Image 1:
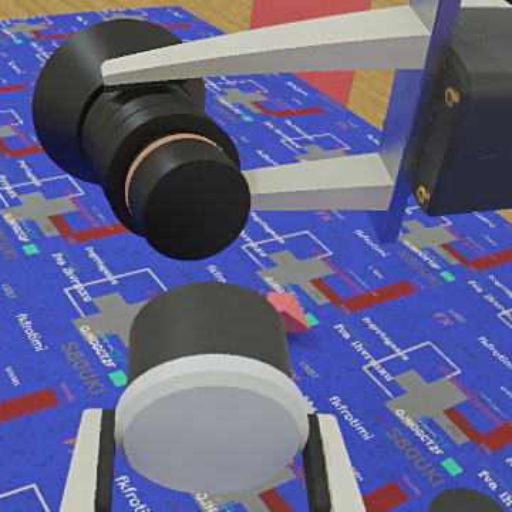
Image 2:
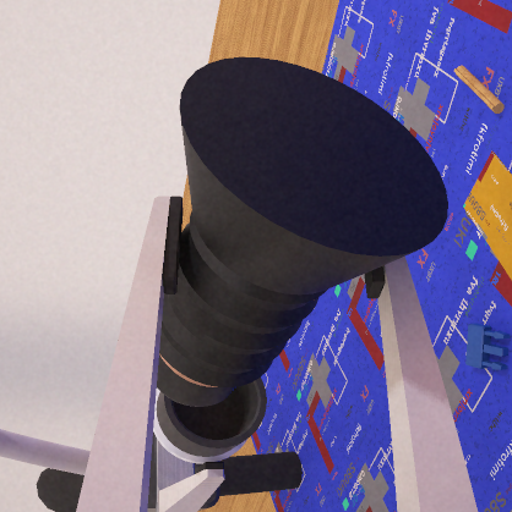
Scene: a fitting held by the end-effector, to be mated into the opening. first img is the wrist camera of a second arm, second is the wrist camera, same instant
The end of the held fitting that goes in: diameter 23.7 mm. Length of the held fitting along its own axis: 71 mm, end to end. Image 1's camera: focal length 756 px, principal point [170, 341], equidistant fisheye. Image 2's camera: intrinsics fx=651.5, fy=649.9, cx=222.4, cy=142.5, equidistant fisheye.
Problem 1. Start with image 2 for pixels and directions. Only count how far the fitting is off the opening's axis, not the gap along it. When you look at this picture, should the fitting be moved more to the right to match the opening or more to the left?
right
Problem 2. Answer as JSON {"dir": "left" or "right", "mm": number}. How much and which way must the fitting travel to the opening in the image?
{"dir": "right", "mm": 11}
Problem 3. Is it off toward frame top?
Yes
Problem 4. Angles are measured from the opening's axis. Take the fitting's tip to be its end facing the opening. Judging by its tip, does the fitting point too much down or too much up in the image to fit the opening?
down
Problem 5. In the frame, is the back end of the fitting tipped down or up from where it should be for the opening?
up
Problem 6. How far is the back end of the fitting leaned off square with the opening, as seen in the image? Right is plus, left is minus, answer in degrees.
8°
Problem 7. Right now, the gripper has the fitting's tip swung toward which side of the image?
Left
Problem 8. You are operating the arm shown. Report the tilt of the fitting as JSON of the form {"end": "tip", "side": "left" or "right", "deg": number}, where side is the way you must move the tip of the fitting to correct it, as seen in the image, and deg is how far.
{"end": "tip", "side": "right", "deg": 8}
